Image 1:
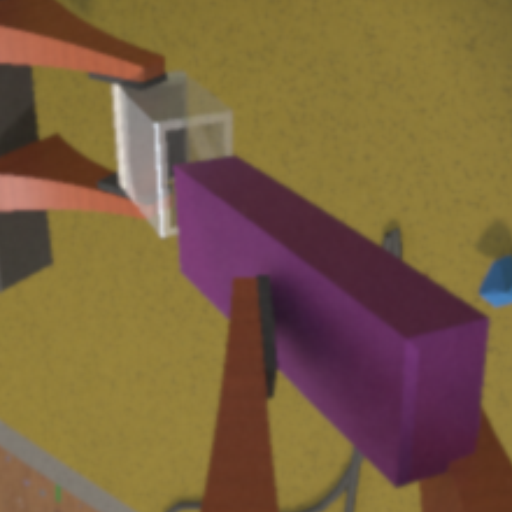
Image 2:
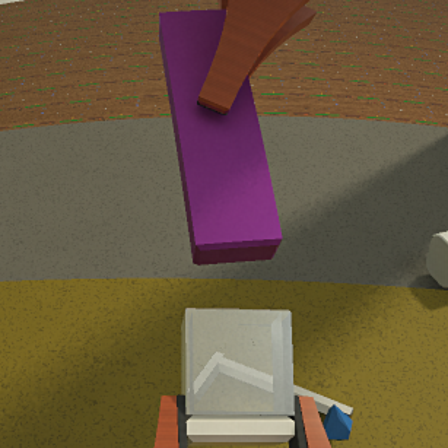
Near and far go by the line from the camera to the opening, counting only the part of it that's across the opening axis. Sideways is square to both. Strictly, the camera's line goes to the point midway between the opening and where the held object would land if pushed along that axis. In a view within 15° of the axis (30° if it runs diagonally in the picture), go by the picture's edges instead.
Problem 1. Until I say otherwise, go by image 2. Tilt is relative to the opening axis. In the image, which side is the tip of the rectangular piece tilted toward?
Right
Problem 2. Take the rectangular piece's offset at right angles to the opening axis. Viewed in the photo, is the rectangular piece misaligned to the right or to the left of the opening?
Right
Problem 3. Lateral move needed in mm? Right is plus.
-1.4 mm
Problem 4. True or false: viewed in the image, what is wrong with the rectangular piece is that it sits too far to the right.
True
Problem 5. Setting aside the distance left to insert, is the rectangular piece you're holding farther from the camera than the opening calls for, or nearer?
Nearer
